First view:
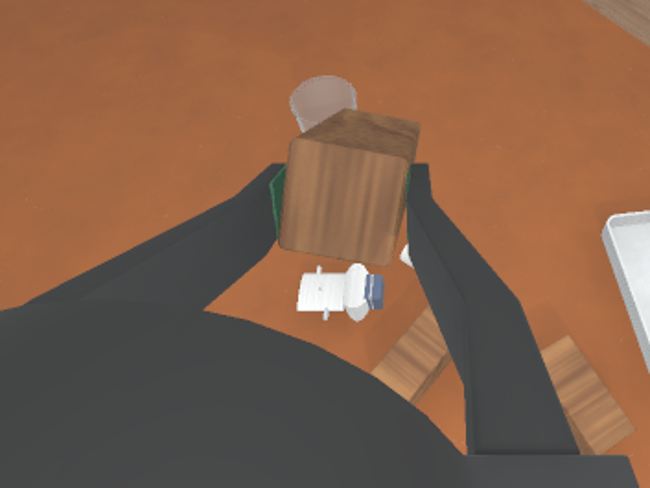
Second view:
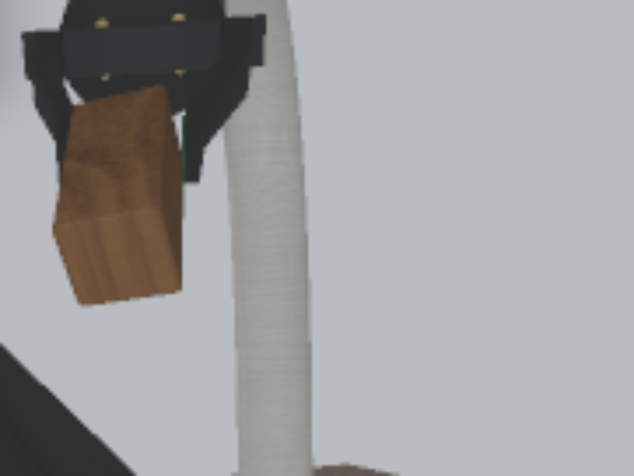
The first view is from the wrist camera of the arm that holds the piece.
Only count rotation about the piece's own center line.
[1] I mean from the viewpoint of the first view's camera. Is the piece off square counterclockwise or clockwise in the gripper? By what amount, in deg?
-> 11° clockwise

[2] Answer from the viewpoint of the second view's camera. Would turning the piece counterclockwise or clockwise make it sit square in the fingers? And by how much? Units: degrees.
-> 11° clockwise

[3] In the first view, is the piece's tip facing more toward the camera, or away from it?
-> away

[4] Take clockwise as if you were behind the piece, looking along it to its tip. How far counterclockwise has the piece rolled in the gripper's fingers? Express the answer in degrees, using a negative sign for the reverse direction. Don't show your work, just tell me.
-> -11

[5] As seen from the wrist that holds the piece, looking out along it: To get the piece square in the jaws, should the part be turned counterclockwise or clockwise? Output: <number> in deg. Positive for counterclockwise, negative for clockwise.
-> 11
